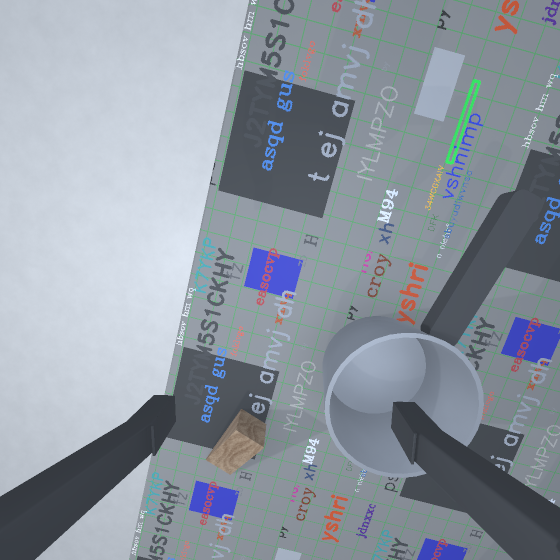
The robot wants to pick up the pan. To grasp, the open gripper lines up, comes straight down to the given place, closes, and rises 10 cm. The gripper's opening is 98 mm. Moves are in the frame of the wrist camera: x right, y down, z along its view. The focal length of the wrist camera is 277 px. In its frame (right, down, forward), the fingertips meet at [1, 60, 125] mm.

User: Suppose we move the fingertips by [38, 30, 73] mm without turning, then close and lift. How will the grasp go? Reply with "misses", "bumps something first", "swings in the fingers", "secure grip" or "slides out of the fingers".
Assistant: misses
